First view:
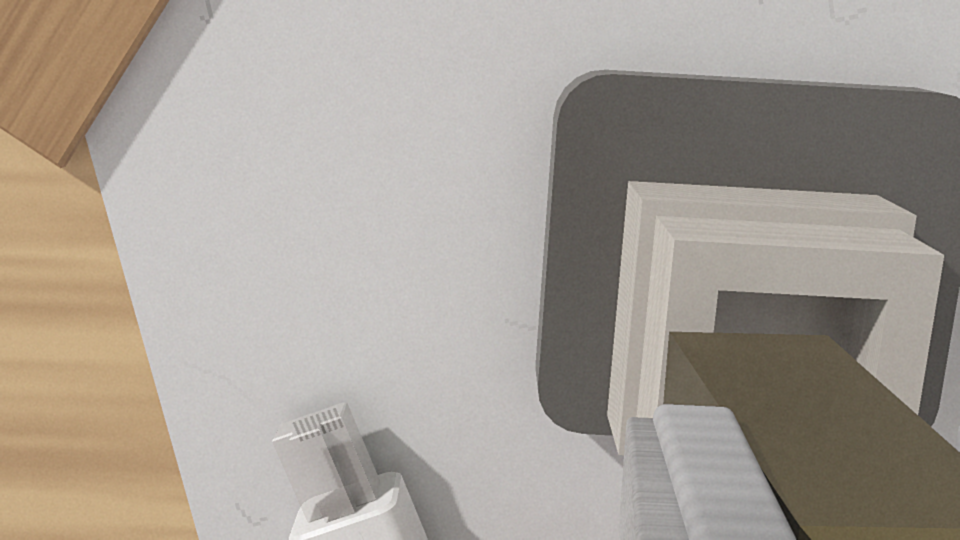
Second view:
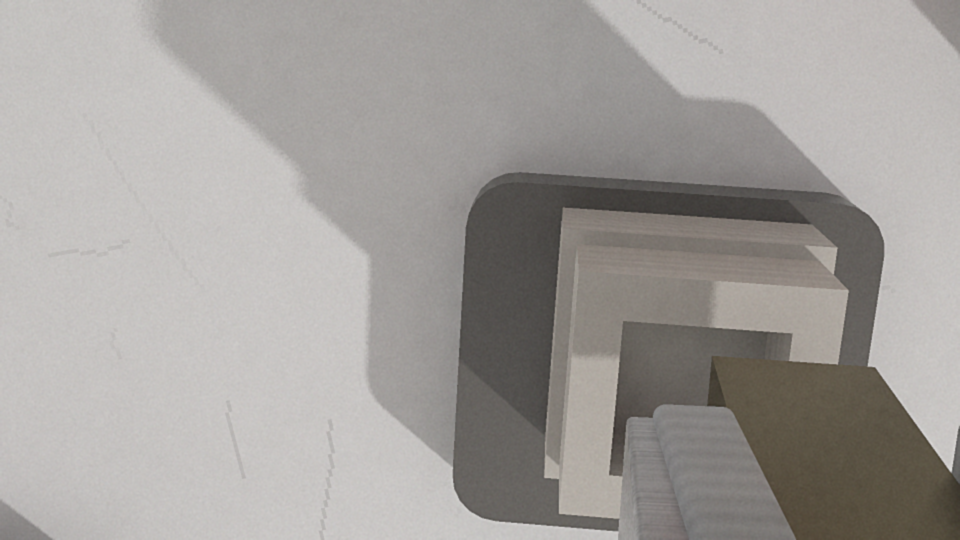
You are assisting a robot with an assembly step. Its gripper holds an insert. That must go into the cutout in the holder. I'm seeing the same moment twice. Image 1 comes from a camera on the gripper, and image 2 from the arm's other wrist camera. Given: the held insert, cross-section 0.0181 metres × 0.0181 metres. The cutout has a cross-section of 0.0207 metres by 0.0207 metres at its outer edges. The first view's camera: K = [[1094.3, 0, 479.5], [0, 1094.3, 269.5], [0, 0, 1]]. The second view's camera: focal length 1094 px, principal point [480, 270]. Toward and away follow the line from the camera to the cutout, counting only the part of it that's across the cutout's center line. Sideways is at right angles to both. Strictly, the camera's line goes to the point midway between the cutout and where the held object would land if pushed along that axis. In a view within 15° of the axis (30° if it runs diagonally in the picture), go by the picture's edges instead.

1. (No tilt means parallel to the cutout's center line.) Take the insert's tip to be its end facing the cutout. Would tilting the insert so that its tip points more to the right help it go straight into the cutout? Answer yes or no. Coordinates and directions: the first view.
yes
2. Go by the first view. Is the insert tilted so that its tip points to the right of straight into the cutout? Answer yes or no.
no
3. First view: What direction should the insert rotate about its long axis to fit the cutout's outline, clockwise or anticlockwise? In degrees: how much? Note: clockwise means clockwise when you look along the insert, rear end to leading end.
clockwise, 1°
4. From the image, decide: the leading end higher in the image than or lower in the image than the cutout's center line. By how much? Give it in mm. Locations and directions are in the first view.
lower, 0.5 mm
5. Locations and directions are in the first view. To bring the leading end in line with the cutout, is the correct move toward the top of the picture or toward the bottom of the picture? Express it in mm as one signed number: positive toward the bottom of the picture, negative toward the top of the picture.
-0.5
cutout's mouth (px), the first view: [792, 375]
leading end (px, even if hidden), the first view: [739, 406]
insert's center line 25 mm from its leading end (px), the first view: [809, 504]
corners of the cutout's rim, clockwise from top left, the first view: [718, 290], [887, 299], [863, 457], [700, 448]
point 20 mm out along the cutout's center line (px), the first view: [843, 439]
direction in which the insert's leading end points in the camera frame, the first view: [-0.03, -0.24, 0.97]
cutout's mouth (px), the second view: [698, 406]
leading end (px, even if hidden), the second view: [783, 433]
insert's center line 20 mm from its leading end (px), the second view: [815, 511]
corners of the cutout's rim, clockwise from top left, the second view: [623, 320], [792, 333], [772, 488], [608, 475]
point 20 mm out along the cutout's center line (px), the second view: [721, 473]
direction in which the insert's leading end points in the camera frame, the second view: [0.11, -0.24, 0.96]
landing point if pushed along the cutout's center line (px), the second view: [768, 404]
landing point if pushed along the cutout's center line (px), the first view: [722, 378]
